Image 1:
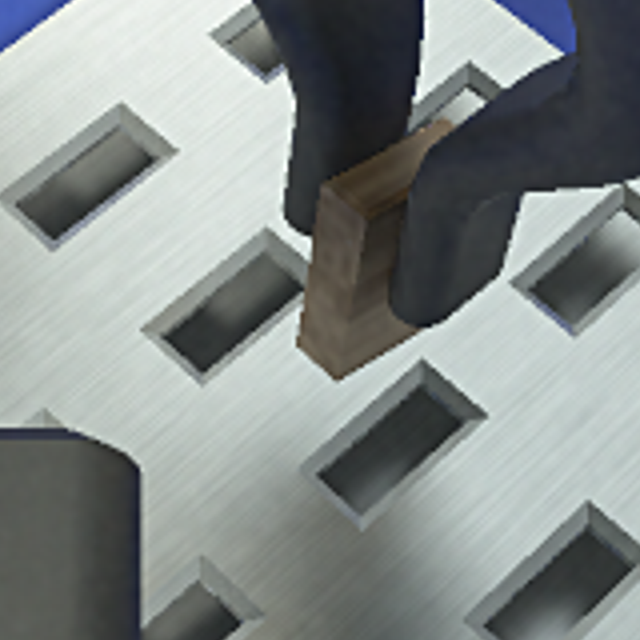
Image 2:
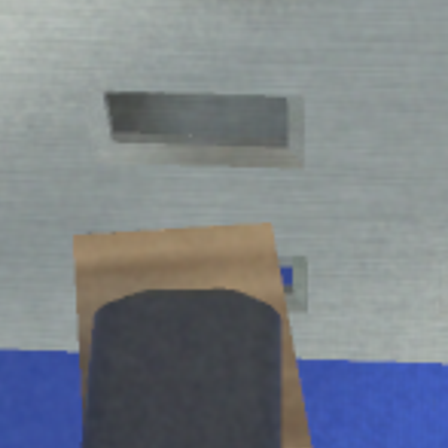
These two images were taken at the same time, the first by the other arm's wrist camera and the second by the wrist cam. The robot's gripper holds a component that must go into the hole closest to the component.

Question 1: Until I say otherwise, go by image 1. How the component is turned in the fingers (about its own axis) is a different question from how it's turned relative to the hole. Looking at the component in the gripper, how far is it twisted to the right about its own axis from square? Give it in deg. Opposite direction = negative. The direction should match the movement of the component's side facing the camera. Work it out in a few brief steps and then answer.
Across its leading end, its midline runs from (357, 320) to (389, 348)
Square in the fingers, that would run from (355, 321) to (390, 347)
So it's rolled about 5° to the left
Final answer: -5
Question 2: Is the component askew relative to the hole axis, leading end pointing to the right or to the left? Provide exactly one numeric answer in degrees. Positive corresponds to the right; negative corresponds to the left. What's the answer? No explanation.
-2
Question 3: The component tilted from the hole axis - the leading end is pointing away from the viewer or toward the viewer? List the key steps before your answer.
If it were straight, the component would be seen about 31° from end-on
It's seen about 44° from end-on
Its back end leans 44 - 31 = 13° away from the viewer, so its leading end points toward the viewer
Final answer: Toward
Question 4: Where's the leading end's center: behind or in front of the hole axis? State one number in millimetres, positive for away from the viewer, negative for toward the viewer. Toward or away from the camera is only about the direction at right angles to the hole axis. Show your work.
Image 1: leading end at (373, 334), hole at (393, 442)
Image 2: leading end at (172, 248), hole at (196, 130)
Let g be the gap along the axis, d the offset away from image 1's camera, and s the offset to the right in image 1
s ≈ -3.7 mm
In image 1 it looks 10.2 mm out along the axis: 0.48 g + 0.88 d + 0.01 s = 10.2
In image 2 it looks 9.6 mm out along the axis: 0.76 g - 0.46 d + 0.47 s = 9.6
Solving: g = 16.5 mm, d = 2.6 mm
Final answer: +2.6
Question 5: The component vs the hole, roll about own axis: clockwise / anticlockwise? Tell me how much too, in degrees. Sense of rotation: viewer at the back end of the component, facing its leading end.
5° clockwise
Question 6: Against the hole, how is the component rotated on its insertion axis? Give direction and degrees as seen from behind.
Clockwise 5°
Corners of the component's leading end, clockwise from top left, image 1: (304, 351), (408, 289), (440, 317), (336, 380)
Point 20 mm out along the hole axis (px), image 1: (410, 344)
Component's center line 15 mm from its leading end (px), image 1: (394, 225)
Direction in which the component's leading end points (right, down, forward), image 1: [-0.09, 0.66, 0.75]
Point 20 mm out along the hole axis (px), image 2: (173, 316)
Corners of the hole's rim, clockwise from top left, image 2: (100, 102), (286, 108), (287, 157), (110, 152)
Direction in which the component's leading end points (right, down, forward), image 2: [-0.16, -0.73, 0.66]
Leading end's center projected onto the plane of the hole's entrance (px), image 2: (192, 95)
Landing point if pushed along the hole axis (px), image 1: (361, 415)
